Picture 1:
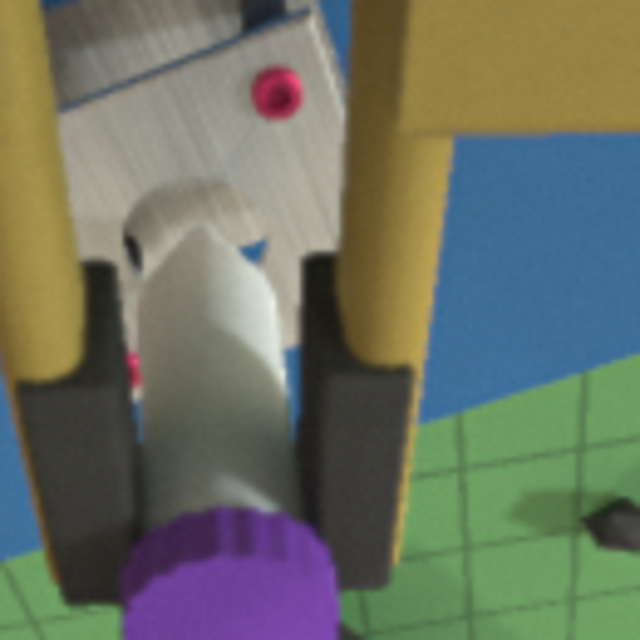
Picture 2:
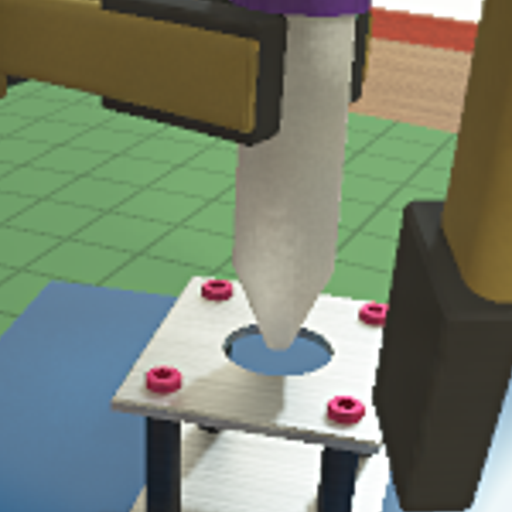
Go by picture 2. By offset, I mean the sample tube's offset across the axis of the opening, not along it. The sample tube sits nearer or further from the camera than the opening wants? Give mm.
Further, 1 mm.
